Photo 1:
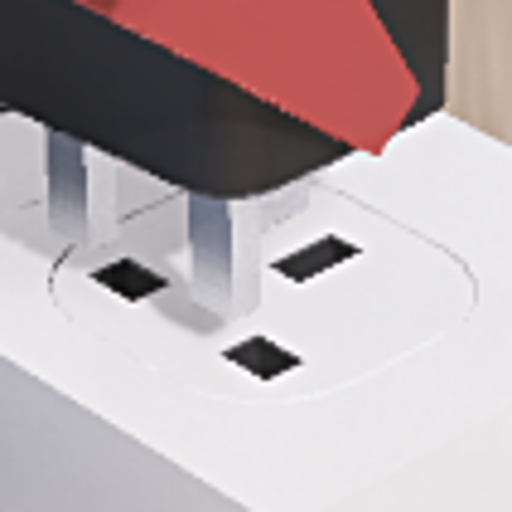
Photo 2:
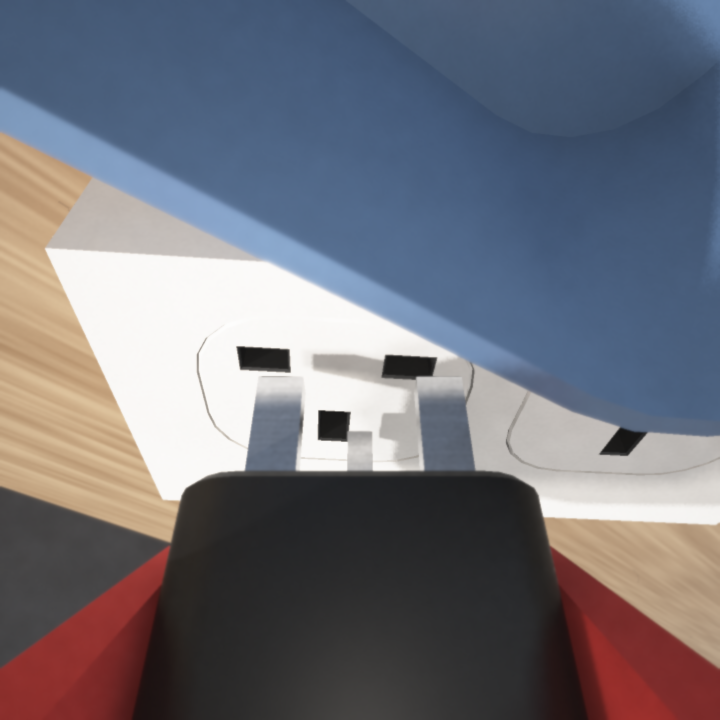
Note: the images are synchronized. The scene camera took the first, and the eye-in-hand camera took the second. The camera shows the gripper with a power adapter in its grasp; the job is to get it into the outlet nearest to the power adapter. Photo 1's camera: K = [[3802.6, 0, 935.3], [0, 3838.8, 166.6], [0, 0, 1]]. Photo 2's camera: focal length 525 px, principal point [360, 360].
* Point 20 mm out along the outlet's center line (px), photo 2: [328, 515]
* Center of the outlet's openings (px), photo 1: [263, 284]
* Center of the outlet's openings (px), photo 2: [334, 401]
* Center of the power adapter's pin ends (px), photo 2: [359, 417]

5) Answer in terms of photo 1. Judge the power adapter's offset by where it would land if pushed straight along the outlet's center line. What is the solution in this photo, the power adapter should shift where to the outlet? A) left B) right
B

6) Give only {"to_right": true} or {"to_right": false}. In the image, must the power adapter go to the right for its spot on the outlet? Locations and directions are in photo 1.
{"to_right": true}

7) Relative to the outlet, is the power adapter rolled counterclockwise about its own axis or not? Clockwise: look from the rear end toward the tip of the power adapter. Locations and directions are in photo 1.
Yes

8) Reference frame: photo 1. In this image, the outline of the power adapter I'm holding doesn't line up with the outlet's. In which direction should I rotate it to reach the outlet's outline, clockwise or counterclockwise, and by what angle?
Clockwise, 4°.
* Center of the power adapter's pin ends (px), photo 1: [219, 241]
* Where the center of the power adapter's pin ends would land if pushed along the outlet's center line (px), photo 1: [222, 278]

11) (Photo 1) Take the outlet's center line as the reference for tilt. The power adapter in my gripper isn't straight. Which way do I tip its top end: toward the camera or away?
Toward the camera.
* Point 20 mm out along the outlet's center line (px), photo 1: [253, 123]
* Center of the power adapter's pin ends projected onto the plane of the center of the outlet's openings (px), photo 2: [360, 393]
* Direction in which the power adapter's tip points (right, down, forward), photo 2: [0.00, -0.79, 0.62]

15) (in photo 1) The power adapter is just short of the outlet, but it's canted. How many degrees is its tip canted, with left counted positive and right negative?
+2°

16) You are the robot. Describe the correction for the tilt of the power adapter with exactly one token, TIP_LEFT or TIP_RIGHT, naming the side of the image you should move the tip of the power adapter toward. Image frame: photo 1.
TIP_RIGHT
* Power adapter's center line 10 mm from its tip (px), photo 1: [217, 159]
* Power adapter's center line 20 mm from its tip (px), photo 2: [359, 545]

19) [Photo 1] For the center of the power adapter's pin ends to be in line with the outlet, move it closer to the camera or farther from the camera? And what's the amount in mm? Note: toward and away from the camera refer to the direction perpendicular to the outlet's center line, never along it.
1.8 mm closer

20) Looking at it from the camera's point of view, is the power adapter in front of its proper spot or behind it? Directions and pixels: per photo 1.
behind
